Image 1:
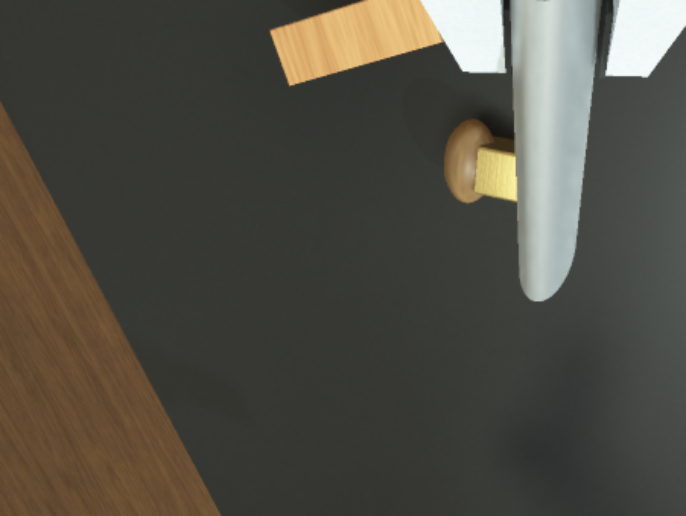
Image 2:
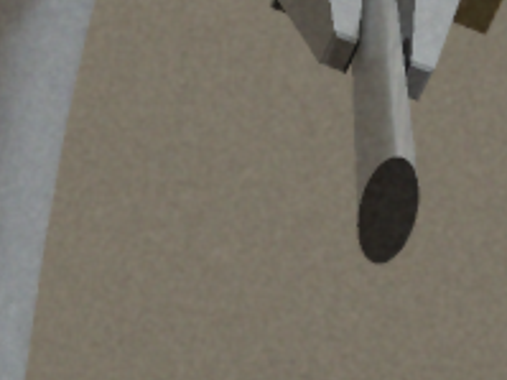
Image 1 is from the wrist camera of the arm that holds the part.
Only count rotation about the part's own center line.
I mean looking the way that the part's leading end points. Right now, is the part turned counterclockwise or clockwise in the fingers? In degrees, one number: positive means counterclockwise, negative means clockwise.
-13
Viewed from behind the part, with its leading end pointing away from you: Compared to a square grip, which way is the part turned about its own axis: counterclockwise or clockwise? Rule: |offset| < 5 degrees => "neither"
clockwise
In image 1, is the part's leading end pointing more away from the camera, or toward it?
away
